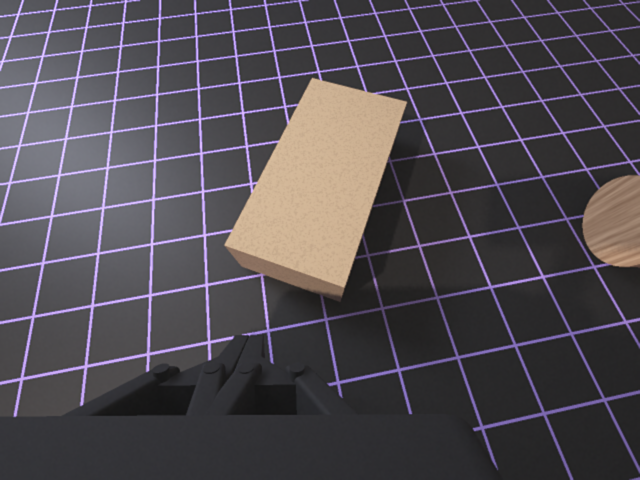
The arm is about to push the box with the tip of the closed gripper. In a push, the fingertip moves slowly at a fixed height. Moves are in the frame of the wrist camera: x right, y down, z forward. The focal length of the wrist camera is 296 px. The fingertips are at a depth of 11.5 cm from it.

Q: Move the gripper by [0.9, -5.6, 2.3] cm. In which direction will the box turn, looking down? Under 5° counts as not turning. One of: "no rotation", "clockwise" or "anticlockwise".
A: clockwise
